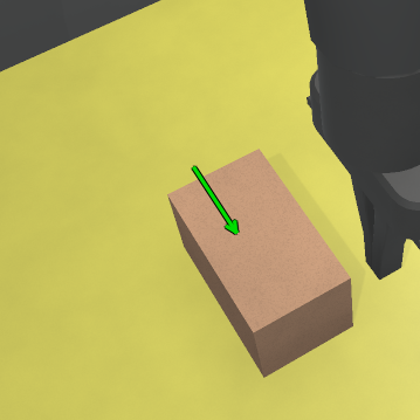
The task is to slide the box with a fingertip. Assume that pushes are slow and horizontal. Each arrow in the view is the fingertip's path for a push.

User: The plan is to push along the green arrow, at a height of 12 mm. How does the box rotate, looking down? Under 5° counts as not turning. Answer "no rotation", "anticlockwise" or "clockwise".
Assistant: no rotation
